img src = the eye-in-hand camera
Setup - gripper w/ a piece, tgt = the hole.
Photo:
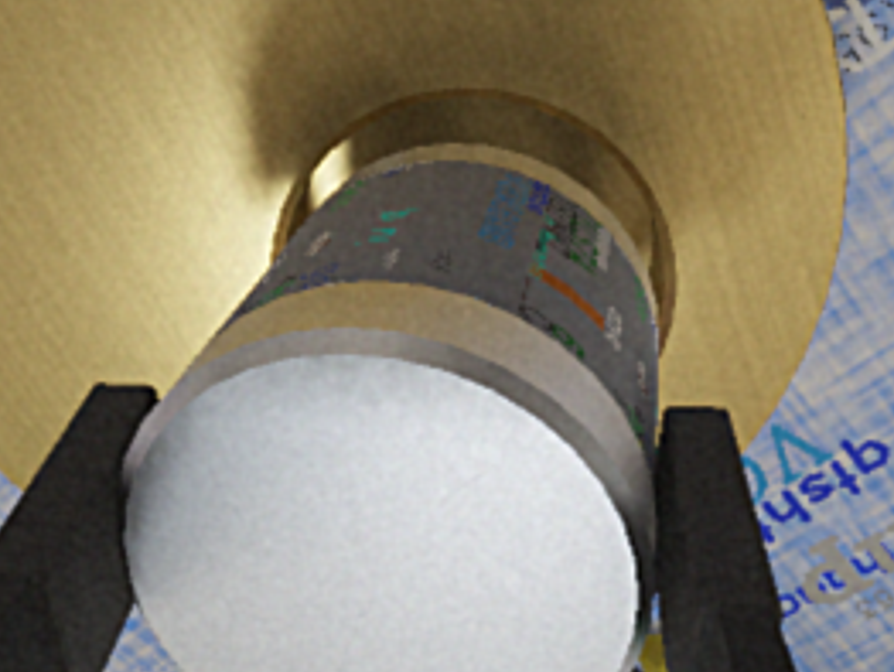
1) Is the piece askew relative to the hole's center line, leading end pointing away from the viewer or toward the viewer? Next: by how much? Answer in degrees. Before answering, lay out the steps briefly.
If it were straight, the piece would be seen about 26° from end-on
It's seen about 26° from end-on
Its back end leans 26 - 26 = 0°
=> 0 degrees

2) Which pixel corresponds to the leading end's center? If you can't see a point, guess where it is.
(468, 329)

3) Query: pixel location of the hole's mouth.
(471, 297)

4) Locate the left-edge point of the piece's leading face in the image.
(296, 301)

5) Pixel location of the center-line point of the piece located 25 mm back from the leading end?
(443, 399)

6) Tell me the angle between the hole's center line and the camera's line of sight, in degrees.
25 degrees

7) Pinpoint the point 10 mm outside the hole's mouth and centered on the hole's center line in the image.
(468, 322)

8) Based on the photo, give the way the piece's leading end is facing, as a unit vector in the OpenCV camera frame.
[0.13, -0.53, 0.84]

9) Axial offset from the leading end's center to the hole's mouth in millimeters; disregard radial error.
11.6 mm

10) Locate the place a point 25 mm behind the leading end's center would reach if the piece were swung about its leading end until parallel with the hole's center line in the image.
(459, 404)

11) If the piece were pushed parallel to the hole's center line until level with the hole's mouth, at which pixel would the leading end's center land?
(471, 300)

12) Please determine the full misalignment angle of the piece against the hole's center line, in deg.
6 degrees
